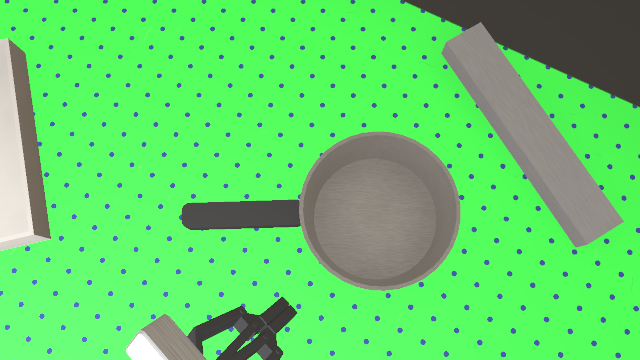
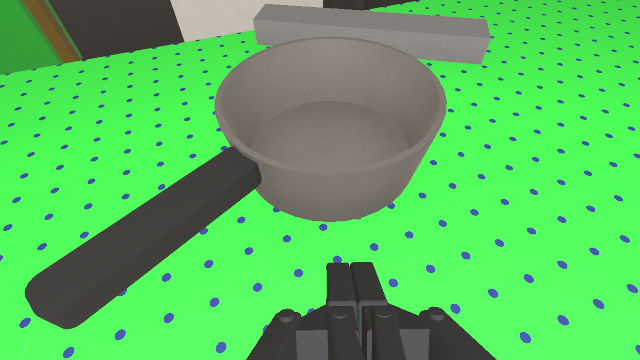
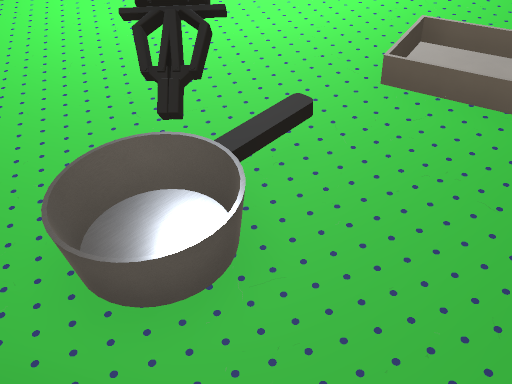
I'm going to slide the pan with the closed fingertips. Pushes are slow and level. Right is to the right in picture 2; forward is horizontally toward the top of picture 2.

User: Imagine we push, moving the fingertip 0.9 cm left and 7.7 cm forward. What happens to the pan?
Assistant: It slides along with almost no turn.

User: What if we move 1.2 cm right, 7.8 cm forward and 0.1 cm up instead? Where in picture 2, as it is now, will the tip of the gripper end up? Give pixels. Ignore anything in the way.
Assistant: (363, 150)

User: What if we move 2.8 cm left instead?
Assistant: (280, 285)

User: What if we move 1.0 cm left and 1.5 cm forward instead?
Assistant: (324, 253)

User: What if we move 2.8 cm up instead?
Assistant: (353, 251)

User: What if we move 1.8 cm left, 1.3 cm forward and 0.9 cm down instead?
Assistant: (308, 266)

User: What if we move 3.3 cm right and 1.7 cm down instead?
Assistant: (420, 299)

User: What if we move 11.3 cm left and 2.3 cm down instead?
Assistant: (106, 306)

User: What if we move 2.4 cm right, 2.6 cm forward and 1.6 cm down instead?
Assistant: (392, 247)
